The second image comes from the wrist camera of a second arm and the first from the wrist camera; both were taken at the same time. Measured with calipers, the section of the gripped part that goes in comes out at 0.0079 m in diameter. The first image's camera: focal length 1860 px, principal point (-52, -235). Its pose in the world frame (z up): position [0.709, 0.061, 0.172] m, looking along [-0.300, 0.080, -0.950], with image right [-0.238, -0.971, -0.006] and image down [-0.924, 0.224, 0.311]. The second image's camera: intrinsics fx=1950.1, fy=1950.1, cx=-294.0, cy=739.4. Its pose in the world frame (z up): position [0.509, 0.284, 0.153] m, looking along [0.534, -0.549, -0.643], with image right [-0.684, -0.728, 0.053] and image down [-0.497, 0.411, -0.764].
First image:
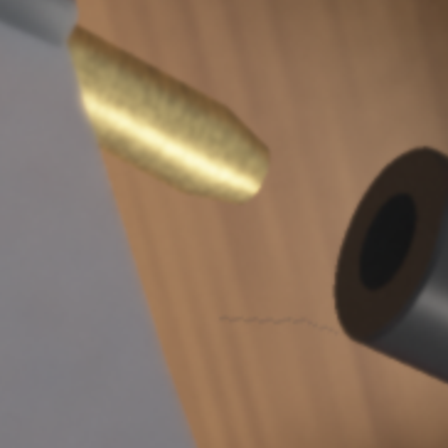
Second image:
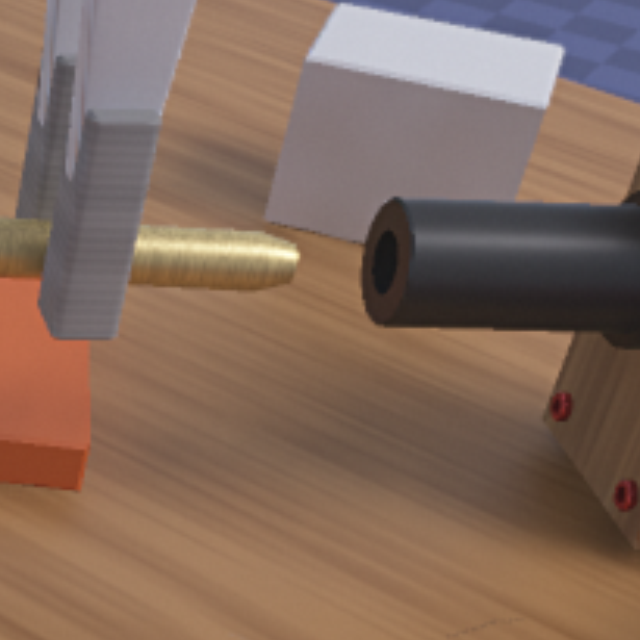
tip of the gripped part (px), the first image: (251, 174)
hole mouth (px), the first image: (387, 241)
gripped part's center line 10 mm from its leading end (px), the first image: (148, 119)
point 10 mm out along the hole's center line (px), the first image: (282, 192)
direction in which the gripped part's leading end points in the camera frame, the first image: [0.86, 0.48, 0.15]
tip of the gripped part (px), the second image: (291, 263)
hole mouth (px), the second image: (385, 262)
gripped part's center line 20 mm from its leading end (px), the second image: (143, 255)
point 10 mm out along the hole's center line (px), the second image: (312, 260)
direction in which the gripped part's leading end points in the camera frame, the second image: [1.00, 0.05, 0.02]
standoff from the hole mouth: 13 mm
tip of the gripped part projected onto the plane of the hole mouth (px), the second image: (383, 266)
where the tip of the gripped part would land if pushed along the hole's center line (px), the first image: (385, 237)

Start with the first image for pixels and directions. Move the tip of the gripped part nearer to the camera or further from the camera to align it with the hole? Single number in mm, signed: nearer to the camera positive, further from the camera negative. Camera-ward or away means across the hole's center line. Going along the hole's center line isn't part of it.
+1

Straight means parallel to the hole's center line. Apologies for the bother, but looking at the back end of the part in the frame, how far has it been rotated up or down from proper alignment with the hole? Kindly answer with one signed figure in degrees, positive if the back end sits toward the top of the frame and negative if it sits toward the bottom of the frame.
+3°

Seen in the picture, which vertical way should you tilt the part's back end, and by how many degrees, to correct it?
Down, 3°

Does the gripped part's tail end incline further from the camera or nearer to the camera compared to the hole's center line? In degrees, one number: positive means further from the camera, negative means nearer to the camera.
-1
